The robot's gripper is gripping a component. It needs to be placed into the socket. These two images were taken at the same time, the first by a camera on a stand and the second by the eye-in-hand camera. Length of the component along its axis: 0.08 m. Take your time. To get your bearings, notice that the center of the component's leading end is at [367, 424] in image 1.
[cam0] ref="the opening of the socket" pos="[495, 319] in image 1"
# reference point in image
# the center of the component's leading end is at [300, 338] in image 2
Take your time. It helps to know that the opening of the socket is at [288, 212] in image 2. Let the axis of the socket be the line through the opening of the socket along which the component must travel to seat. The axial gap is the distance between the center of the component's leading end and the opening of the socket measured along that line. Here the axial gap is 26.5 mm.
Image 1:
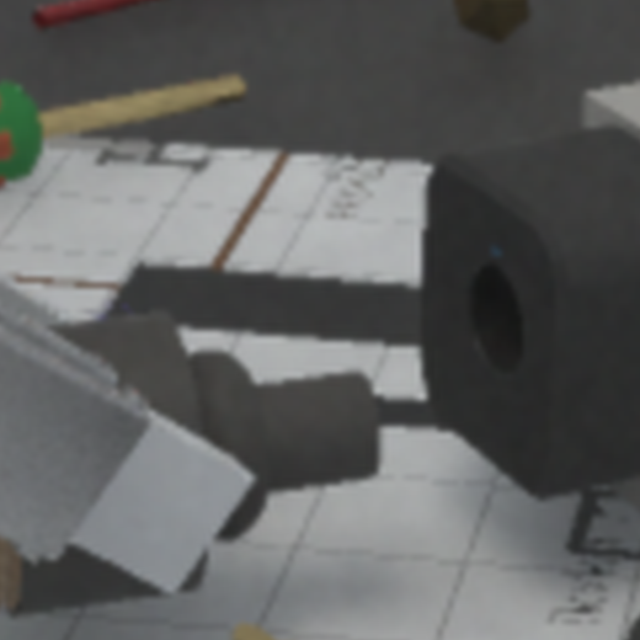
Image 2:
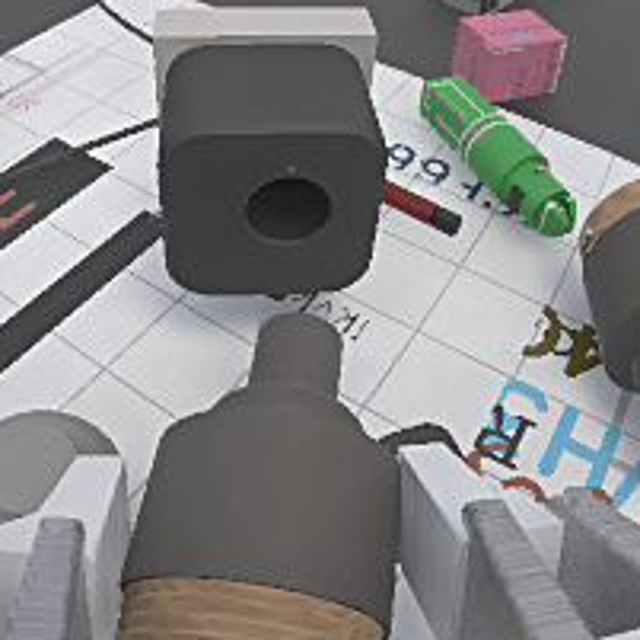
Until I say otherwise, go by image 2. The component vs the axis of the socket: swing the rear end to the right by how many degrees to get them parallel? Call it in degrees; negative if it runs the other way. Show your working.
Leading end at [300, 338]
50 mm back along its center line: [266, 543]
If it were straight, that would be at [321, 544]
The difference has a component of 54.6 px to the left
At about 5.36 px/mm, that's 54.6 / 5.36 = 10.2 mm
Its rear end leans asin(10.2 / 50) = 12° that way, so its leading end points to the right
Final answer: +12

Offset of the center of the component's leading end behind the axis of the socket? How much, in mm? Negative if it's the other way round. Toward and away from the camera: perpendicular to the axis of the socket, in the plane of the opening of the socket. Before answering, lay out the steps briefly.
Image 2: leading end at [300, 338], socket at [288, 212]
Image 1: leading end at [367, 424], socket at [495, 319]
Let g be the gap along the axis, d the offset away from image 2's camera, and s the offset to the right in image 2
s ≈ -0.5 mm
In image 2 it looks 28.7 mm out along the axis: 0.67 g + 0.74 d = 28.7
In image 1 it looks 13.8 mm across the axis (down is positive): 0.94 d + 0.33 s = 13.8
Solving: g = 26.4 mm, d = 14.9 mm
Final answer: +14.9
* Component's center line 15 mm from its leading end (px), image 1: [286, 435]
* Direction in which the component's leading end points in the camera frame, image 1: [0.93, -0.08, 0.35]
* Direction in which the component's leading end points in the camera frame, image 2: [0.19, -0.64, 0.75]
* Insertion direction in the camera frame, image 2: [-0.01, -0.63, 0.77]
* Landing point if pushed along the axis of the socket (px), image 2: [291, 255]
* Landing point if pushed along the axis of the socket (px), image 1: [496, 395]
